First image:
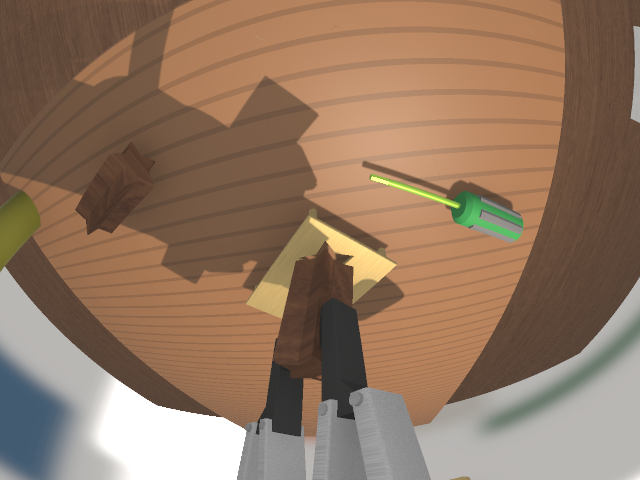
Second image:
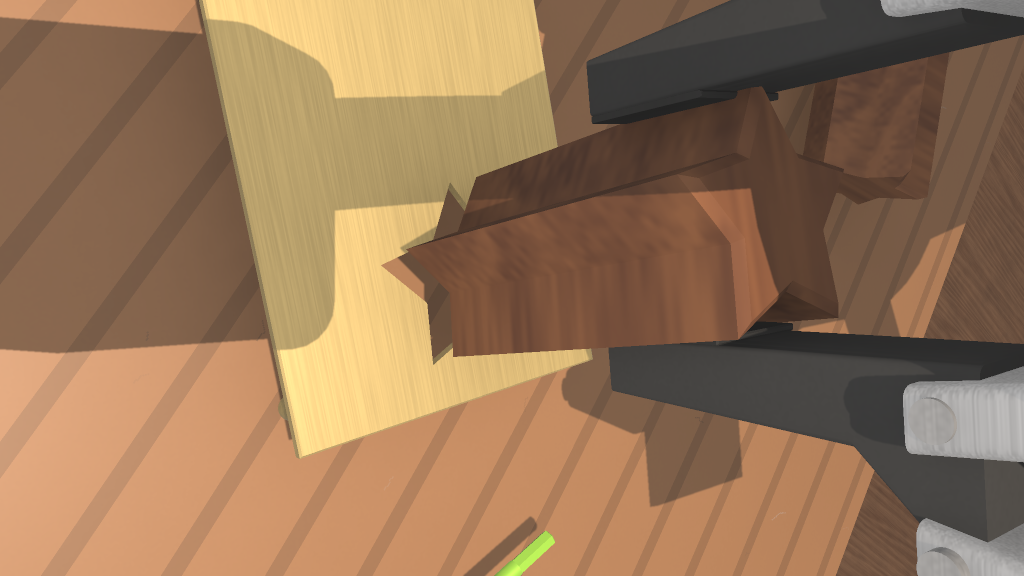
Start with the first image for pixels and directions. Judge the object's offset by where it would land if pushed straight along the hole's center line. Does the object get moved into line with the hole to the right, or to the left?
right
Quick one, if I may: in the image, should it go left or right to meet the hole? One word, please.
right
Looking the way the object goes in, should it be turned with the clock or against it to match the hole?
Against it
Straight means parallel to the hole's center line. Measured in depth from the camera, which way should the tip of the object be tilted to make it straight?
Away from the camera
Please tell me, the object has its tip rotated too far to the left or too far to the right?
Too far to the right.
